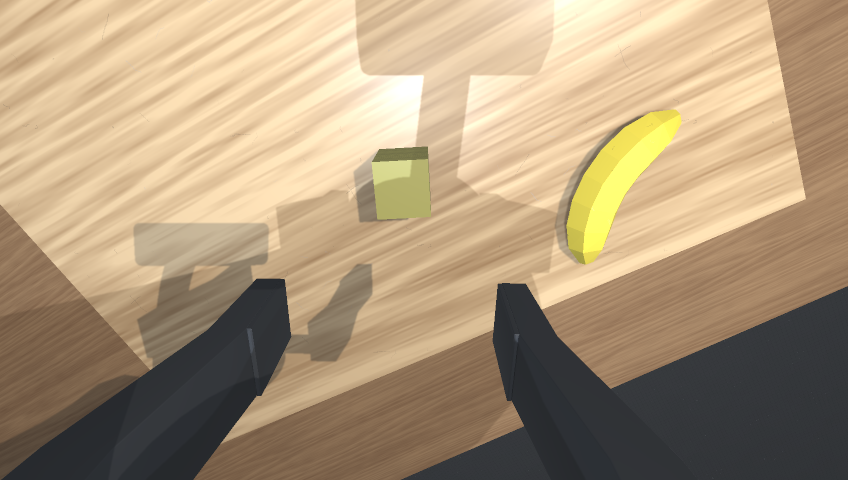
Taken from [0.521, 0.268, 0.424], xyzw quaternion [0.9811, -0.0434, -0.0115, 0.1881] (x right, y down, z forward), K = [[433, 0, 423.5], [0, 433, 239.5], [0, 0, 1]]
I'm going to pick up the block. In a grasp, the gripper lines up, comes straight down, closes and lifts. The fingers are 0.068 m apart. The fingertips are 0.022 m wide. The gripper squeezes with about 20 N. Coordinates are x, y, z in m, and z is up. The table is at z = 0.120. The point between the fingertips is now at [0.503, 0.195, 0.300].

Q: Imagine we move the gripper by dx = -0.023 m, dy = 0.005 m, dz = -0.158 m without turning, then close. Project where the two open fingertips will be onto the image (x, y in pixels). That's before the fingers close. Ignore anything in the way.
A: [323, 181] and [425, 183]

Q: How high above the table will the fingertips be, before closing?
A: 0.022 m

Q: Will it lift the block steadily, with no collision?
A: No
